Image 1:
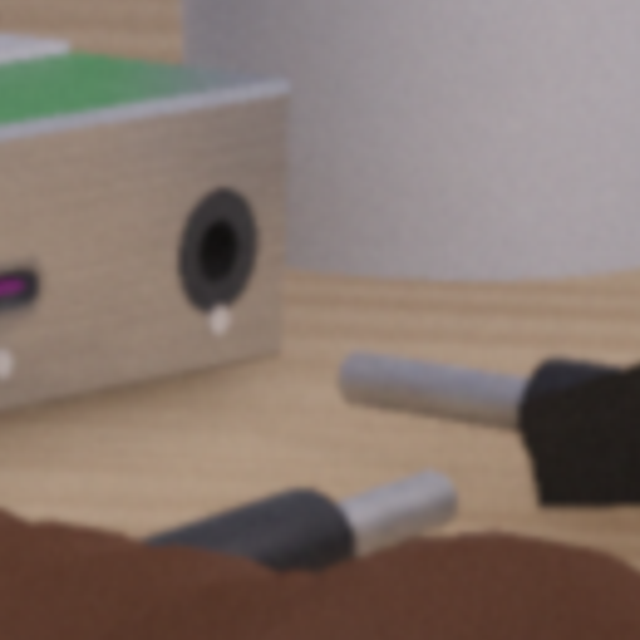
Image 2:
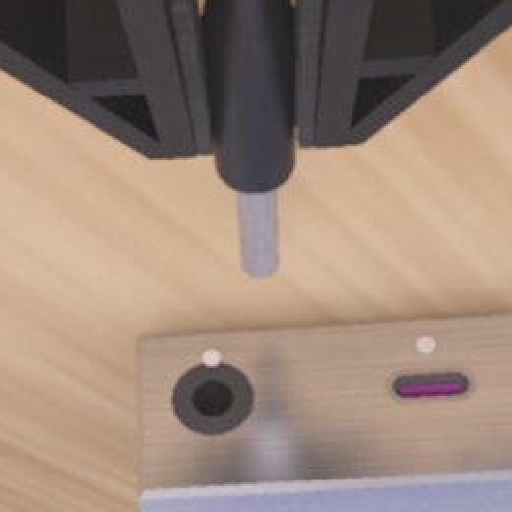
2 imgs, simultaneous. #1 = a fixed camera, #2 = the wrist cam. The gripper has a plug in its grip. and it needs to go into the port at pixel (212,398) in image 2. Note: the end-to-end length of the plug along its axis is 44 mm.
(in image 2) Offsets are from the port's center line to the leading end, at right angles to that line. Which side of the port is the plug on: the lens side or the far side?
the far side
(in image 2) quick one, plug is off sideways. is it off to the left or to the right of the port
to the right
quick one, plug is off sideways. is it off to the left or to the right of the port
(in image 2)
to the right
